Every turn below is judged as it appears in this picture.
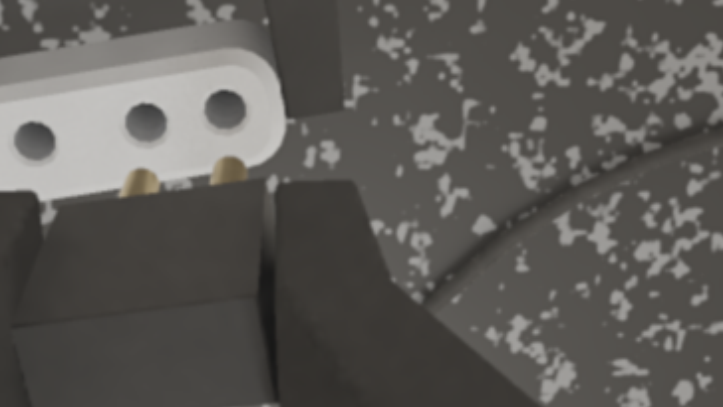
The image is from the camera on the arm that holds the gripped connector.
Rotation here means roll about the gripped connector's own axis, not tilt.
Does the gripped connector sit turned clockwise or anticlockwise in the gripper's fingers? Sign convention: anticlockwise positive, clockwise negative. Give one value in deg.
+7.2
